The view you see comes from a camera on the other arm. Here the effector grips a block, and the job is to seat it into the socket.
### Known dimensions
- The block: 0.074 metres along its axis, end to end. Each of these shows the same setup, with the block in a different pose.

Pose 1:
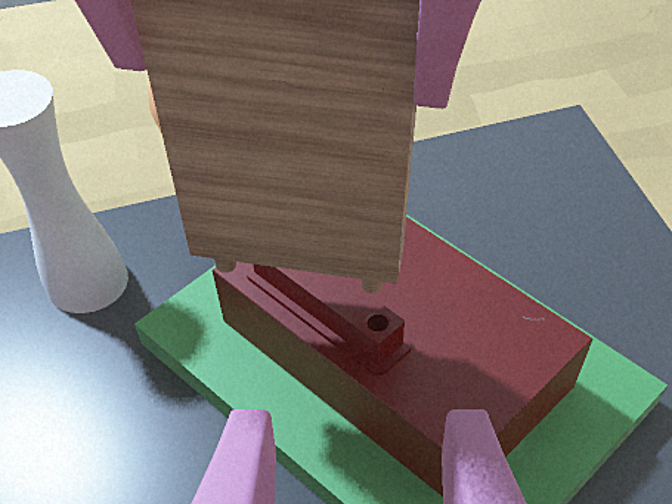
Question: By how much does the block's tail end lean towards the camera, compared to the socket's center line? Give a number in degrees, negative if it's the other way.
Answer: 1
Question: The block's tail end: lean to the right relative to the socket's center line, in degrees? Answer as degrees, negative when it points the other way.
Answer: 1
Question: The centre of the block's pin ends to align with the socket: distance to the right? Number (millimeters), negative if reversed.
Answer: 6
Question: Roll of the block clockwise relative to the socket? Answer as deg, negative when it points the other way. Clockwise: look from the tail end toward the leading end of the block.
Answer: -34
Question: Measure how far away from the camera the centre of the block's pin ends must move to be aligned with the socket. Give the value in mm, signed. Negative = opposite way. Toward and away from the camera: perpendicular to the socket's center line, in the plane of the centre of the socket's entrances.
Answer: 2
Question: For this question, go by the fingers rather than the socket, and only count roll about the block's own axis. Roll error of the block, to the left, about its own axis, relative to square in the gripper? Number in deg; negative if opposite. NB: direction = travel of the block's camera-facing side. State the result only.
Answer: 0

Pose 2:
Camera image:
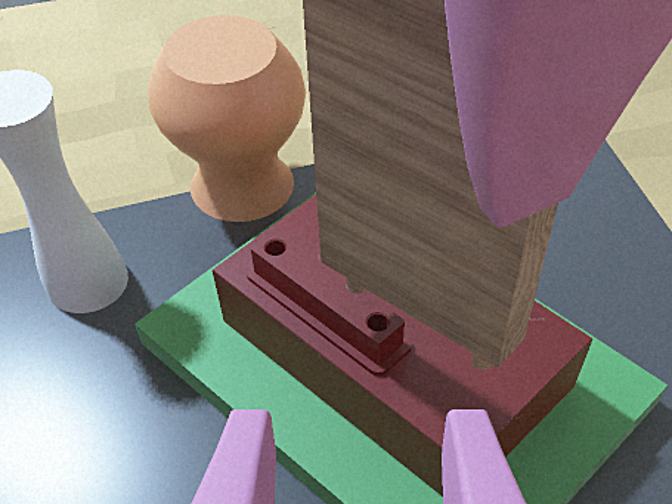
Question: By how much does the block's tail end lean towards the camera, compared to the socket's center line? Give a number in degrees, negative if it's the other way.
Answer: -2
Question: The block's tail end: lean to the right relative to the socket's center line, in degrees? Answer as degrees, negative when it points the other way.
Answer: -1
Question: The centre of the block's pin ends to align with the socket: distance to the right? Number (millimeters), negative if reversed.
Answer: -21
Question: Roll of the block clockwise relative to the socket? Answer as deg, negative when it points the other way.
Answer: -4
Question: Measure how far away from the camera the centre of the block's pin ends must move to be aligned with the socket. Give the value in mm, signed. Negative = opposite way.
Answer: 18
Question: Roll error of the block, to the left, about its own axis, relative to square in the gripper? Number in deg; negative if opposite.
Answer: -22

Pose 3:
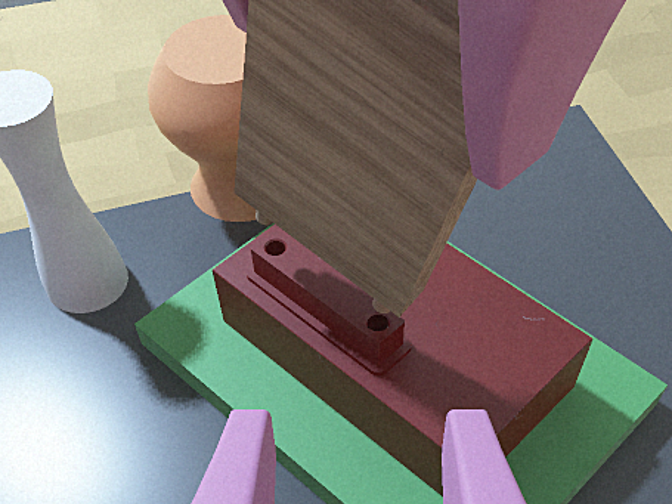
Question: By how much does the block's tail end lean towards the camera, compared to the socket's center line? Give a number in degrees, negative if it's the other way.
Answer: 9
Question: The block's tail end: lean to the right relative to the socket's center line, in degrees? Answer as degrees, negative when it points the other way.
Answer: 11
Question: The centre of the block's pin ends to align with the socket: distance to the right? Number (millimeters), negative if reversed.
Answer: 0
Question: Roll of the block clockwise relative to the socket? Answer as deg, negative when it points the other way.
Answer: -8
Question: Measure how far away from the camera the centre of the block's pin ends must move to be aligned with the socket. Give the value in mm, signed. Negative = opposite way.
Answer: 0
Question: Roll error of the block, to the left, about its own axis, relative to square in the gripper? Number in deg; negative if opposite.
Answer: -9

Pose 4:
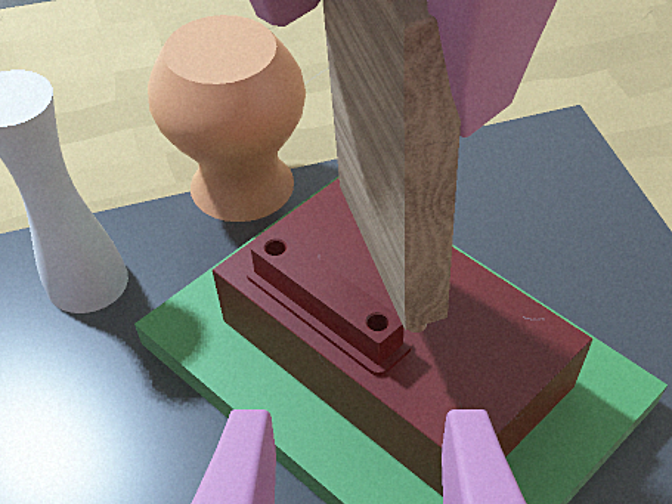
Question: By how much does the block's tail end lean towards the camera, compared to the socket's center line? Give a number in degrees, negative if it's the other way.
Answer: 1
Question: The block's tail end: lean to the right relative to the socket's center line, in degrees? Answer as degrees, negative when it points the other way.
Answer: -3
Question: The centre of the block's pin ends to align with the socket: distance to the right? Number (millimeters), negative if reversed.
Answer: -15
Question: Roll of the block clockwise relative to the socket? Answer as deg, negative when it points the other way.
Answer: 29
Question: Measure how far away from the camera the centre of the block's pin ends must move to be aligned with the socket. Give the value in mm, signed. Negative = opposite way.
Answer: 0
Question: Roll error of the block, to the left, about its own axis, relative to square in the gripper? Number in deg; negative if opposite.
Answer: 29

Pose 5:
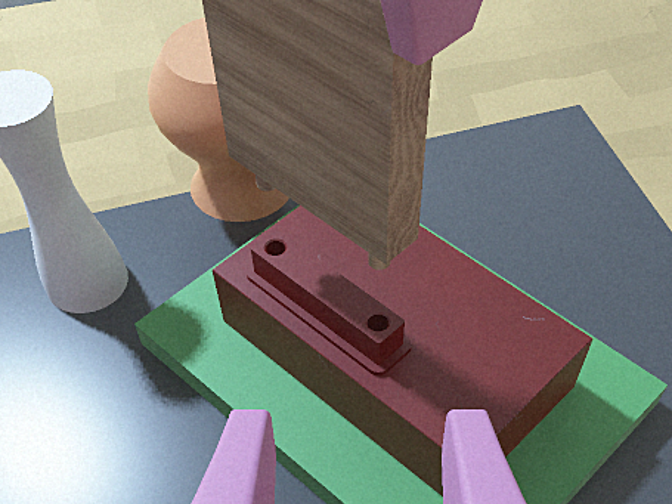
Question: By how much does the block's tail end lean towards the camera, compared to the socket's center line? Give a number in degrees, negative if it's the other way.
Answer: 0
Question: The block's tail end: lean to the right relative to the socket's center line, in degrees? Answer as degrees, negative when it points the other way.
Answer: 0
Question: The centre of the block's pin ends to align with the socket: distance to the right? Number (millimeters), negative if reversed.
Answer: 0
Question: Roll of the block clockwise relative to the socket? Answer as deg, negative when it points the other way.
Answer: 0
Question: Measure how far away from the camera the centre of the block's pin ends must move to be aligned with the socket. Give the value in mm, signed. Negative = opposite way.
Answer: 0

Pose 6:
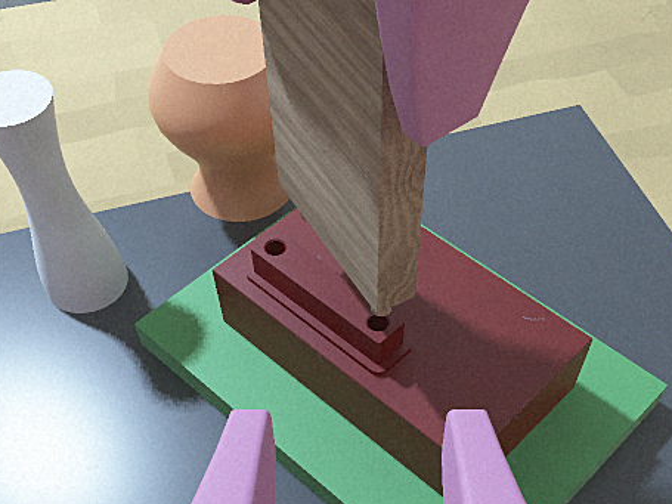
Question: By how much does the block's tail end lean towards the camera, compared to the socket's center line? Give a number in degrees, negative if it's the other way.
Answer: 0
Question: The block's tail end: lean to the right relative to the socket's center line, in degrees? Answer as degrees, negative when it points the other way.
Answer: 0
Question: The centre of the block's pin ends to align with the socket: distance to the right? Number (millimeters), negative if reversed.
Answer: -5
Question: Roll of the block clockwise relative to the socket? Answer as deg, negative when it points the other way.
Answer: 17
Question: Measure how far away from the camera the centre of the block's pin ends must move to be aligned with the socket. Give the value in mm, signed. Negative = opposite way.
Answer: -3
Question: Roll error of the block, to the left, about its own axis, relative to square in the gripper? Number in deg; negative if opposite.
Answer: 10

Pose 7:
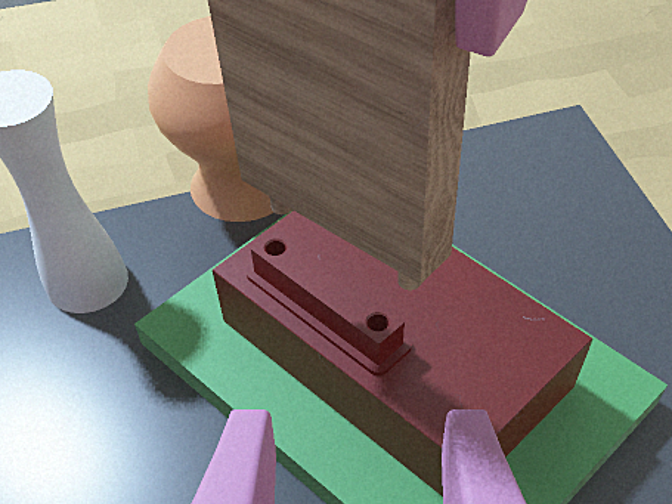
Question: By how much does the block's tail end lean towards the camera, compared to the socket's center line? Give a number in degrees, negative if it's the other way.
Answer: -1
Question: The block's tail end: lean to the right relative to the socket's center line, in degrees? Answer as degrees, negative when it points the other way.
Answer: -1
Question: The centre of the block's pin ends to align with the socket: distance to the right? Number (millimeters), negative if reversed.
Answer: -4
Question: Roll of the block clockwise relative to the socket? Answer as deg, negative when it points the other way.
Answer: -4
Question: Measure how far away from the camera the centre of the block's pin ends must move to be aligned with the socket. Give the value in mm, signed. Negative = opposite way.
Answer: 11

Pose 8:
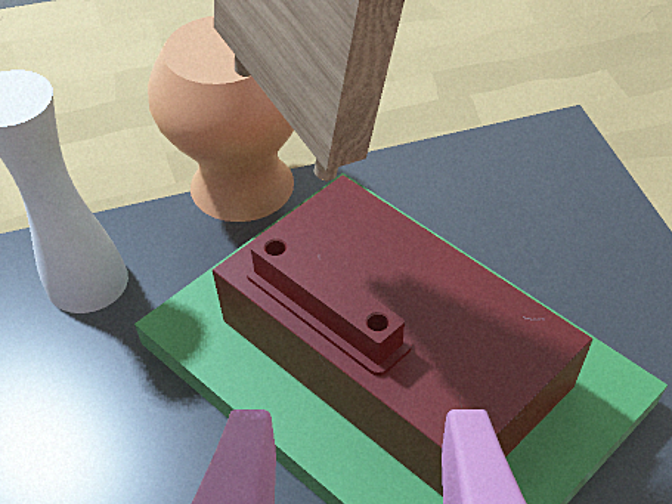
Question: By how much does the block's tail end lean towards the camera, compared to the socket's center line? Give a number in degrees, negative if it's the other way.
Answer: 2
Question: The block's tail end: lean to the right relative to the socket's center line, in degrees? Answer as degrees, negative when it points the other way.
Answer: 11
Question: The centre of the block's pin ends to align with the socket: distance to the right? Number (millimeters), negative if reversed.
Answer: 6
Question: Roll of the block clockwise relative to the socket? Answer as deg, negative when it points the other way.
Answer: 13
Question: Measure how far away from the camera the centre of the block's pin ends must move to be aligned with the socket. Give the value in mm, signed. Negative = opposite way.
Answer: -18
